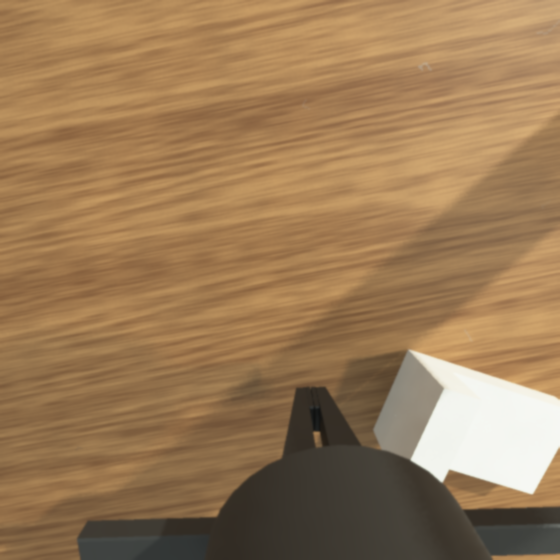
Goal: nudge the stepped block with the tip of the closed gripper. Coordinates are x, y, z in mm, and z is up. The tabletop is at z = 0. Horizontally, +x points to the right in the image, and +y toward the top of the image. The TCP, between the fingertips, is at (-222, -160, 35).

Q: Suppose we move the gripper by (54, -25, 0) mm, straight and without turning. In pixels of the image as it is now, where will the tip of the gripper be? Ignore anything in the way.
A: (427, 447)

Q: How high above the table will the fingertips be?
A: 35 mm

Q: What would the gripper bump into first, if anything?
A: The stepped block
